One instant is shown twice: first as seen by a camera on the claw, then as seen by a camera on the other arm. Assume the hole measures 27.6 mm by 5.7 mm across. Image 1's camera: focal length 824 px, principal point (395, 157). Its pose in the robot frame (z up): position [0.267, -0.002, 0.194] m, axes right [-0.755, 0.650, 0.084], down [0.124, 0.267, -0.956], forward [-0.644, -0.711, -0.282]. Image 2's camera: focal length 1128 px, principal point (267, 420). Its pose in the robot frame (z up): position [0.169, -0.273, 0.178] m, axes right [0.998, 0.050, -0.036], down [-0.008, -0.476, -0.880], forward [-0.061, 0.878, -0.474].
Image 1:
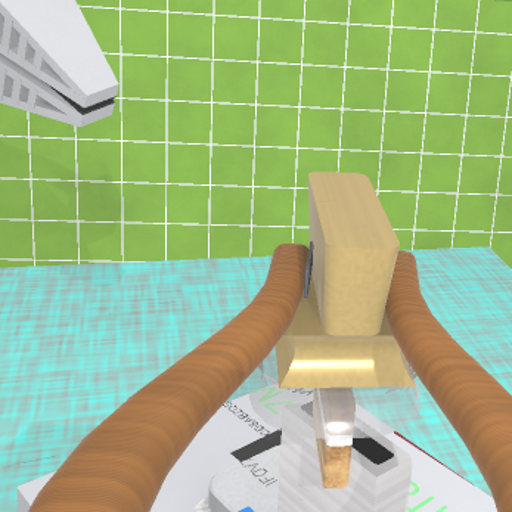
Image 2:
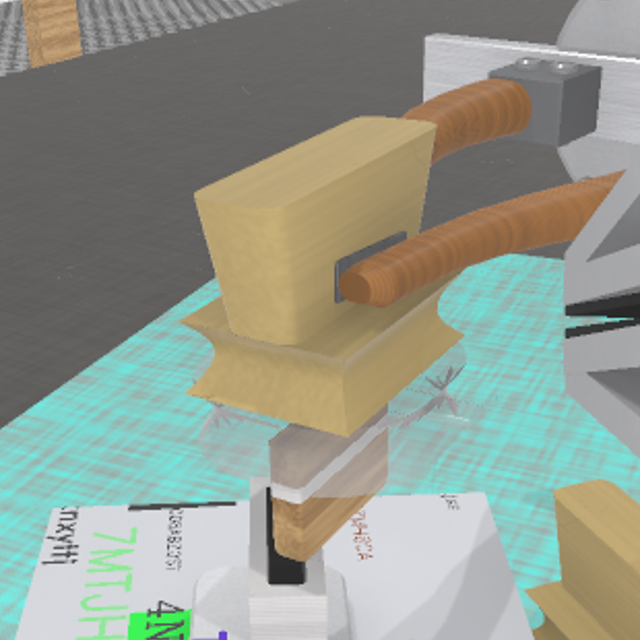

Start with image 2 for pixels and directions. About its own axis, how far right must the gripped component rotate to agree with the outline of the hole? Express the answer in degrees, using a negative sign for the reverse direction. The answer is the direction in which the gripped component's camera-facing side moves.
34

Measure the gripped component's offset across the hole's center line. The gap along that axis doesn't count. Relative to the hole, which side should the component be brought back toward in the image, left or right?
Left

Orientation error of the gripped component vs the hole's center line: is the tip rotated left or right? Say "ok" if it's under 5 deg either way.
ok

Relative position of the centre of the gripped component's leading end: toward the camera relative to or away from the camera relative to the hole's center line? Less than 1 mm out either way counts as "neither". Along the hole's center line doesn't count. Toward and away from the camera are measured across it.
away

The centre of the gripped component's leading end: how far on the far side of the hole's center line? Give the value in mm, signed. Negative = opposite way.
3.6

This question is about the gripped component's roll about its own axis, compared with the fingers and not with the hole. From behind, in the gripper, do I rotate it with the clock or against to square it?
with
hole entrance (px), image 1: (345, 430)
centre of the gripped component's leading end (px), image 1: (328, 449)
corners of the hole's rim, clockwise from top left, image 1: (298, 406), (317, 398), (396, 455), (377, 465)
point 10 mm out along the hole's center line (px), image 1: (348, 392)
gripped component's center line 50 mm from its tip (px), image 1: (346, 238)
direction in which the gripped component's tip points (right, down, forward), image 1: [-0.09, 0.96, 0.27]
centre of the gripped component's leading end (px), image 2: (334, 516)
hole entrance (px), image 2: (285, 531)
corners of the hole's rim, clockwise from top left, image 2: (265, 485), (300, 484), (307, 584), (267, 585)
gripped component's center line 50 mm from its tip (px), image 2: (326, 208)
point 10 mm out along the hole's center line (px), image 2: (283, 476)
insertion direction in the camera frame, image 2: [0.04, 0.88, 0.47]
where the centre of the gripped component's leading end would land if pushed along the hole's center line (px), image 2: (334, 517)
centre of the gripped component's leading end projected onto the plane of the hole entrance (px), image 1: (328, 450)
